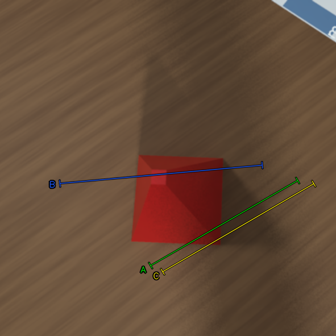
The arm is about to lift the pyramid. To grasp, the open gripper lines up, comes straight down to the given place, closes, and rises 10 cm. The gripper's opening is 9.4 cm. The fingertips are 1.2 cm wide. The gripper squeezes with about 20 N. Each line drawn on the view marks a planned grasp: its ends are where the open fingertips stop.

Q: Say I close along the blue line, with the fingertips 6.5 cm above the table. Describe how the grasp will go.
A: It's held firmly, and lifts cleanly.
